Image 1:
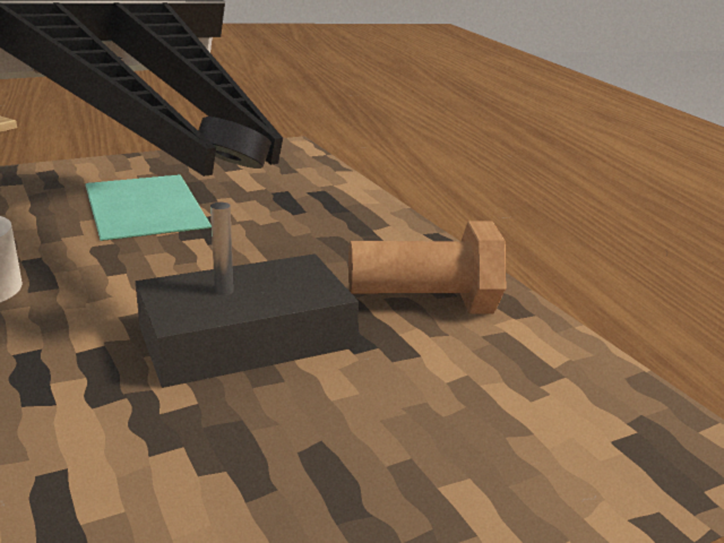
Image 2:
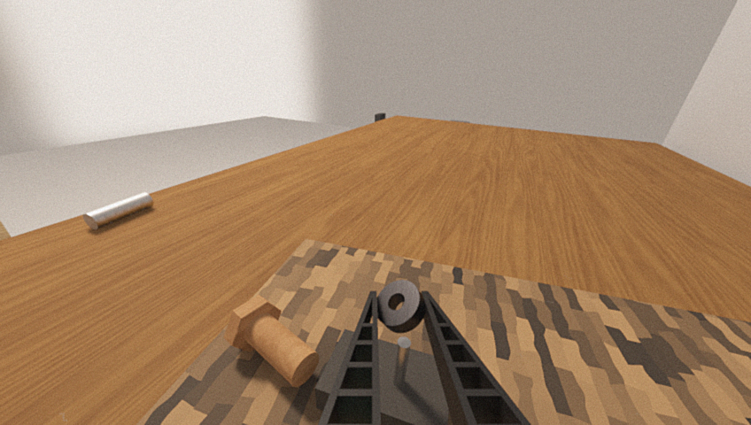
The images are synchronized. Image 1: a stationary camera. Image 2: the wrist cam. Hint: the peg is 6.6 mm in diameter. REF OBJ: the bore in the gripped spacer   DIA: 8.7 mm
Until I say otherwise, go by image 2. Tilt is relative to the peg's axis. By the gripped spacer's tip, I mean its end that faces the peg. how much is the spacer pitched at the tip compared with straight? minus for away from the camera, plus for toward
-20°

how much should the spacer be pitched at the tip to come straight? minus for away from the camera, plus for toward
+20°

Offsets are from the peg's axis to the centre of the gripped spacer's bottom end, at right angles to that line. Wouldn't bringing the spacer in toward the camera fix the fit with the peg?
Yes

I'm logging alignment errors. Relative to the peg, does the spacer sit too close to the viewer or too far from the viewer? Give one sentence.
It sits too far from the viewer.

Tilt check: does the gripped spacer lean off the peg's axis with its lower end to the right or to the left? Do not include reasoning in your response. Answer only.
Right

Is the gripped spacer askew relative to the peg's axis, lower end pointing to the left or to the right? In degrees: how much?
28 degrees right

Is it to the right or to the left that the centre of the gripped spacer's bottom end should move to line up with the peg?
Right

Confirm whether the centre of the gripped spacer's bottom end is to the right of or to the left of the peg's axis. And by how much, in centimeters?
0.22 cm left
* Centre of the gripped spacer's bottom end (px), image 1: (228,155)
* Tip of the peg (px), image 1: (220,205)
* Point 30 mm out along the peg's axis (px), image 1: (216,115)
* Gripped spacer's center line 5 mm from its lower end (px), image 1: (233,141)
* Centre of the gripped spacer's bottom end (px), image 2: (403,310)
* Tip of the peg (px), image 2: (404,342)
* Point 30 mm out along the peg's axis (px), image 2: (410,296)
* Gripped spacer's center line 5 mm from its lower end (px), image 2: (399,304)
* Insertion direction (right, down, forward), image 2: [-0.04, 0.88, 0.47]
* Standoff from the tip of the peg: 1.78 cm
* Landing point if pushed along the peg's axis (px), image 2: (400,335)
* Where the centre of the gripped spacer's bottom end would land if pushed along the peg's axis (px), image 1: (230,208)

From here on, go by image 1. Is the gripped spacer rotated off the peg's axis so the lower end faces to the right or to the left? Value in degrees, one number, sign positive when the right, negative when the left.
-20

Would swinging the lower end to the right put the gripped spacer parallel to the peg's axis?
Yes
